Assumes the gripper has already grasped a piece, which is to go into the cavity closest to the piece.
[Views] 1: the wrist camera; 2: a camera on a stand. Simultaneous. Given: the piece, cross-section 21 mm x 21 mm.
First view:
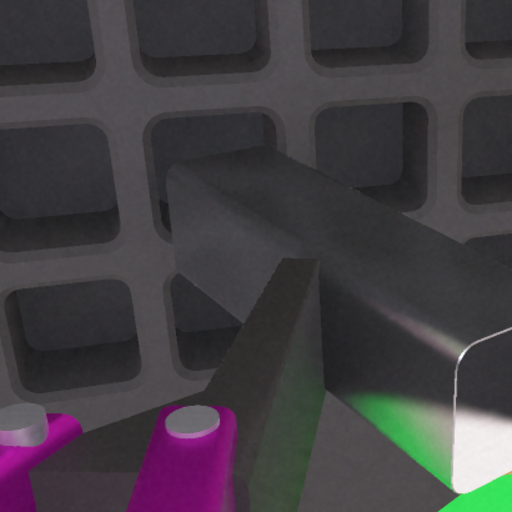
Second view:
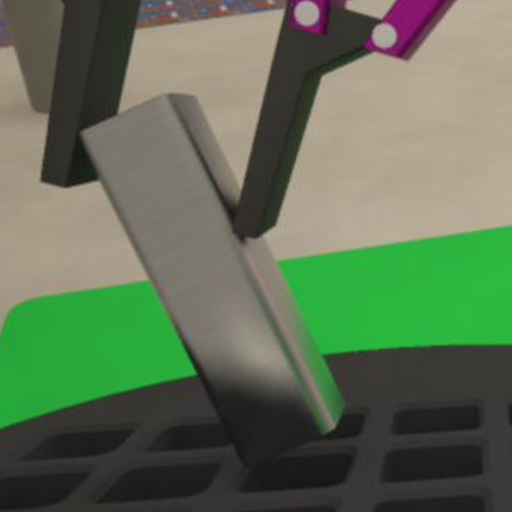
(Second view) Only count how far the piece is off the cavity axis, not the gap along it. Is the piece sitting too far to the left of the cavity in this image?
No
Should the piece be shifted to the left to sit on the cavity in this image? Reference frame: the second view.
Yes
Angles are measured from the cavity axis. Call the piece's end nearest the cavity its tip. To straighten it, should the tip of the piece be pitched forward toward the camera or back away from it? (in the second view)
The tip should be pitched back away from the camera.
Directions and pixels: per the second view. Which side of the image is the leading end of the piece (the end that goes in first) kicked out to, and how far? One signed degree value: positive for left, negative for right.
-20°
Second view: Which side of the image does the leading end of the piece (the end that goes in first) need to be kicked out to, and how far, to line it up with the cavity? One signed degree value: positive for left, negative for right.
20°
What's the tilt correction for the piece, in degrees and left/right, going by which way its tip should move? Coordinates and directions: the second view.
20° left
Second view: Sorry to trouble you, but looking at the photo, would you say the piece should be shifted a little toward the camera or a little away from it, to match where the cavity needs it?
toward
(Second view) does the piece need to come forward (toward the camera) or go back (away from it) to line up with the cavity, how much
forward, 4.3 mm
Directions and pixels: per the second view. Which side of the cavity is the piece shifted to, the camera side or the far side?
The far side, 4.3 mm.
